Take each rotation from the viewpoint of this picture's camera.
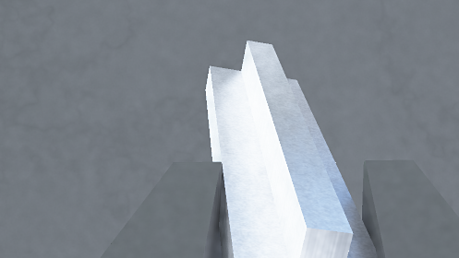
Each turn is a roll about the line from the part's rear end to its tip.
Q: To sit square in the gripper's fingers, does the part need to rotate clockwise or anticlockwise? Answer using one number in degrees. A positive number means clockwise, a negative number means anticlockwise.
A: -12
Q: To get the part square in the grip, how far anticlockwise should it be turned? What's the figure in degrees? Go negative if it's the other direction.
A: 12
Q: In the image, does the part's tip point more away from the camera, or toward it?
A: away
